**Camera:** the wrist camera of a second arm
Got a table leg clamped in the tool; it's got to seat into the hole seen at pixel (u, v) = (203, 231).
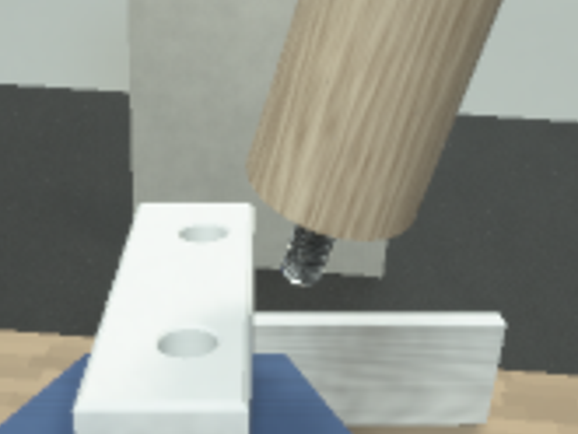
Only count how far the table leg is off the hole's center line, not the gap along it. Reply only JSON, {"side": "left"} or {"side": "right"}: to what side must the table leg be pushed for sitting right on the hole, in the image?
{"side": "left"}

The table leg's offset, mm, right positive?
14.3 mm

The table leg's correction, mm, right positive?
-14.3 mm

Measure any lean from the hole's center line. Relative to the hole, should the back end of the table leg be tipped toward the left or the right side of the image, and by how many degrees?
Toward the left side, 14 degrees

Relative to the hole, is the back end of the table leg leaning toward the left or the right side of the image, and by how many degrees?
Toward the right side, 14 degrees

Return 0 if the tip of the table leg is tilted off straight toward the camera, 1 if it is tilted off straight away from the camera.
1

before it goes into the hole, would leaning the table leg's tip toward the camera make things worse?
no

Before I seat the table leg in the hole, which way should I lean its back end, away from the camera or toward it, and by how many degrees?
Away from the camera, by 13 degrees.

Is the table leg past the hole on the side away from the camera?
No
